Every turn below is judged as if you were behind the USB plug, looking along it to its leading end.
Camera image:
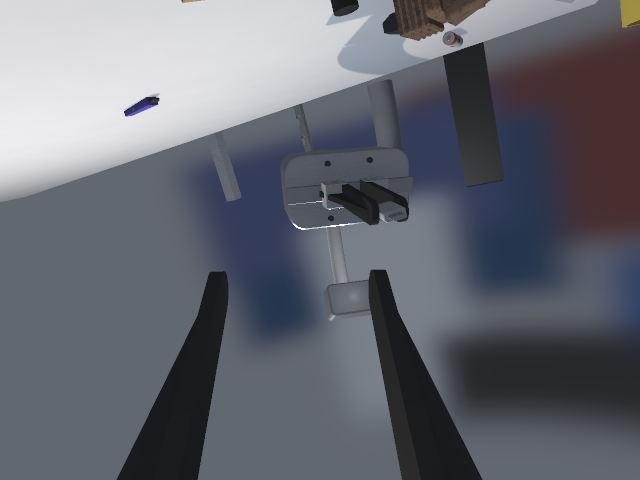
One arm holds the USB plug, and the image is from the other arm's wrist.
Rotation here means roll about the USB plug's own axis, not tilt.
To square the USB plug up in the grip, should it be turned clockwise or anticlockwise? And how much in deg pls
10° anticlockwise
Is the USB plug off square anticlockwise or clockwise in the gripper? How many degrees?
10° clockwise
